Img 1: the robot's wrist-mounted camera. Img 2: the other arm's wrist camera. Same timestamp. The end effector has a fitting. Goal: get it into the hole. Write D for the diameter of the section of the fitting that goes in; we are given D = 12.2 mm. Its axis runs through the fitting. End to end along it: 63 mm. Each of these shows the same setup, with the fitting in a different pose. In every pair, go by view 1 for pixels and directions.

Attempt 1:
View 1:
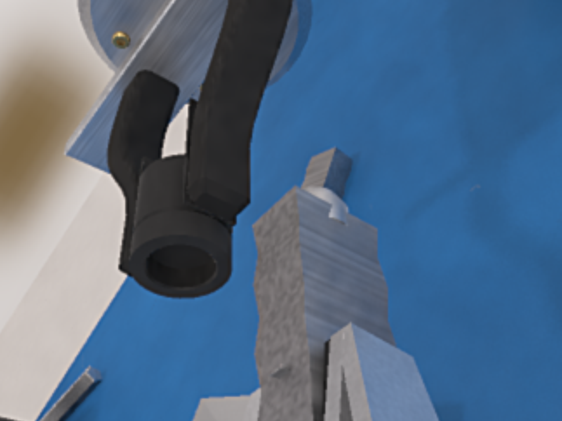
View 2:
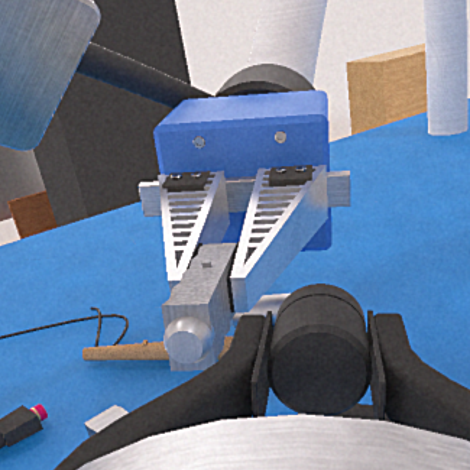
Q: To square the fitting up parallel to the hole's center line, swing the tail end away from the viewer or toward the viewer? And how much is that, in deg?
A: 0 degrees

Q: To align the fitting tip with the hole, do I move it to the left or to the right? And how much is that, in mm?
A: 25.0 mm left

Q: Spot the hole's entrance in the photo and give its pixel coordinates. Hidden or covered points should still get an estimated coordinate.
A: (181, 268)

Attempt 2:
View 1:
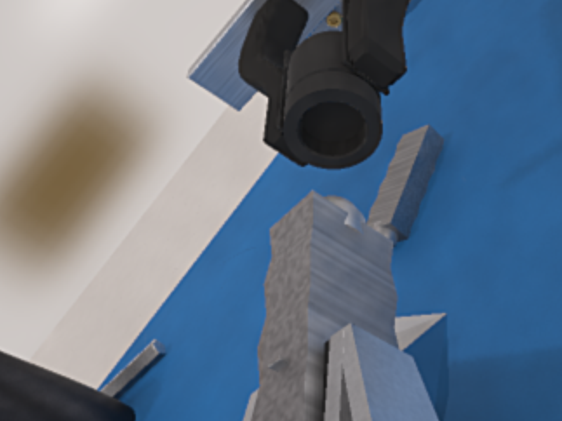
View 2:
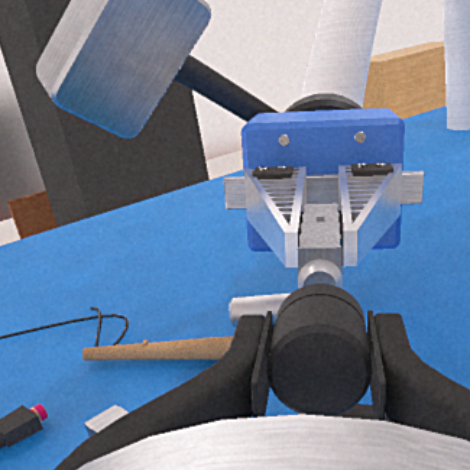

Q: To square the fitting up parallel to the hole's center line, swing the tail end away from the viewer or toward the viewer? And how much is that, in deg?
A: 0 degrees

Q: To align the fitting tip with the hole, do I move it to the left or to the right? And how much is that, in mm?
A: 0.1 mm left

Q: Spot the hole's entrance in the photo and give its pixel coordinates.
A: (332, 131)

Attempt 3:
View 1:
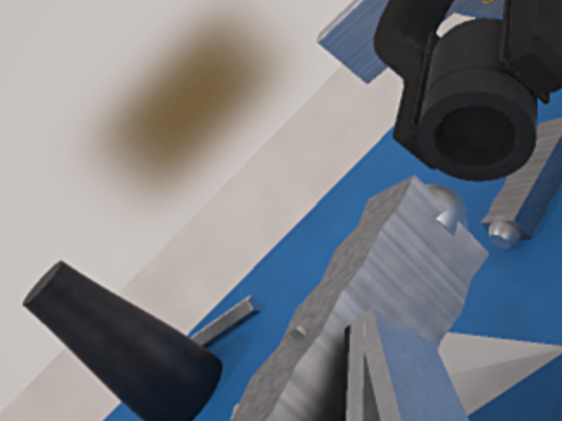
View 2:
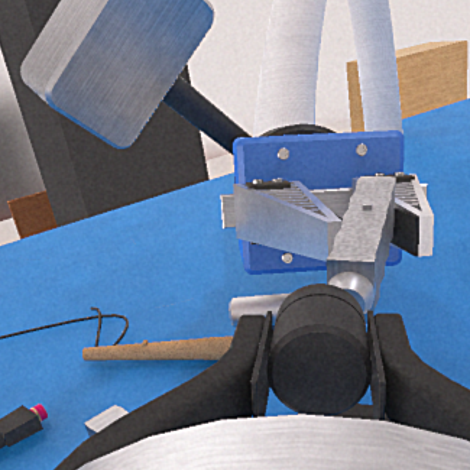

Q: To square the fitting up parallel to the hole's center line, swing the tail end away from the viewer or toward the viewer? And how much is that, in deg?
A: 1 degree toward

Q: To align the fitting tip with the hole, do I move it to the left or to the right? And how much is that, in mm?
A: 4.5 mm right

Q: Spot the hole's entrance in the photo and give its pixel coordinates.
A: (475, 138)

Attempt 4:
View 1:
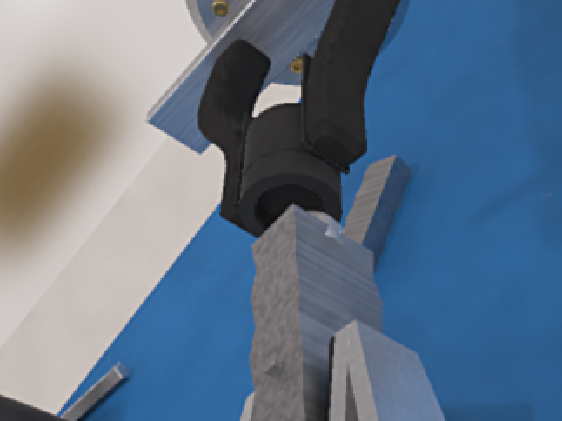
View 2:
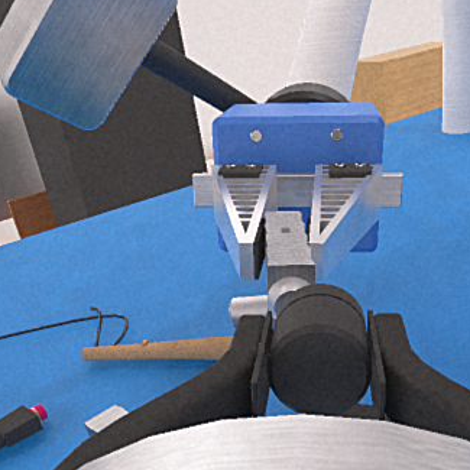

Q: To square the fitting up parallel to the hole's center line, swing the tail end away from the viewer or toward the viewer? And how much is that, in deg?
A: 5 degrees away

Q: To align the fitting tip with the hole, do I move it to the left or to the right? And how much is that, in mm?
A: 4.0 mm left

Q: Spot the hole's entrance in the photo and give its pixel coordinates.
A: (290, 212)

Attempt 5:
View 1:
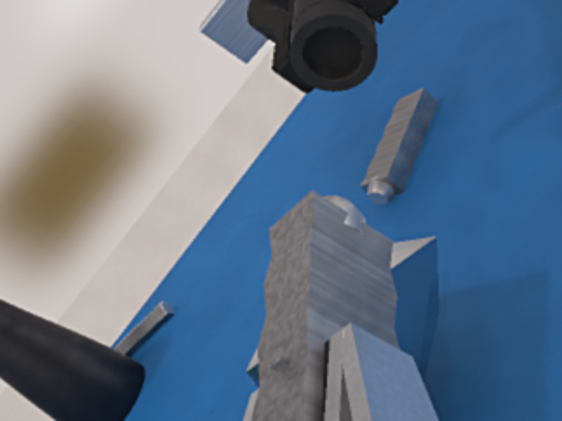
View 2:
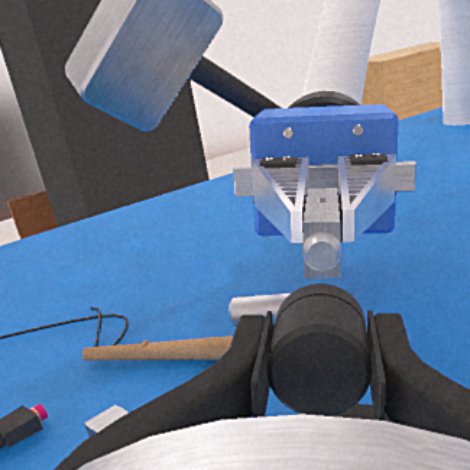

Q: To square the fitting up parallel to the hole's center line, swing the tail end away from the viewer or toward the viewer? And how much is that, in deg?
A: 0 degrees

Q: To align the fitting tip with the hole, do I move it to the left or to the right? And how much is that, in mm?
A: 0.0 mm

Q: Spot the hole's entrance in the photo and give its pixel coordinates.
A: (333, 54)
